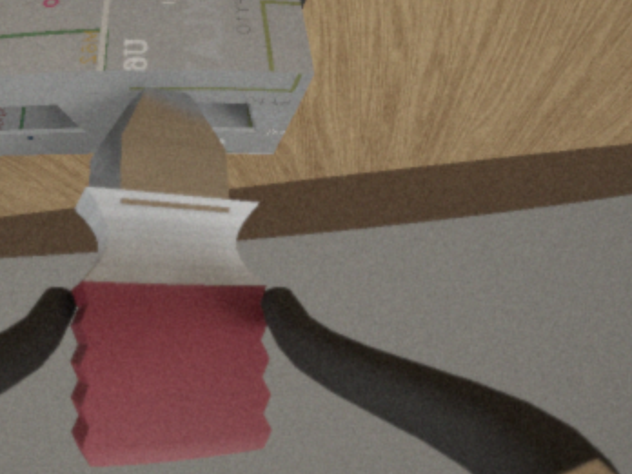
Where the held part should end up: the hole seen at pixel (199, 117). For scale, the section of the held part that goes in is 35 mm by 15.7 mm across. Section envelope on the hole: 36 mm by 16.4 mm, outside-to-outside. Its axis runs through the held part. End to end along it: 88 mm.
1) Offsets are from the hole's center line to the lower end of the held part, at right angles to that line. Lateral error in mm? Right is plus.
-10 mm

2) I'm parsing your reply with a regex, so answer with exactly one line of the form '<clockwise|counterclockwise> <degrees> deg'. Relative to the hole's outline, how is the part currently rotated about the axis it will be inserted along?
clockwise 19 deg

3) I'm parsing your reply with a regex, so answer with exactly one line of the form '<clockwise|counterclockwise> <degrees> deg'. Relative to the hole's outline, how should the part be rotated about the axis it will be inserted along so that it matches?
counterclockwise 19 deg

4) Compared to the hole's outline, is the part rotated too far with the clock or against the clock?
with

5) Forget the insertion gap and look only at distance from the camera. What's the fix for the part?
Move it away from the camera.

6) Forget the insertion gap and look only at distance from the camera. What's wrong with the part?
Too close to the camera.
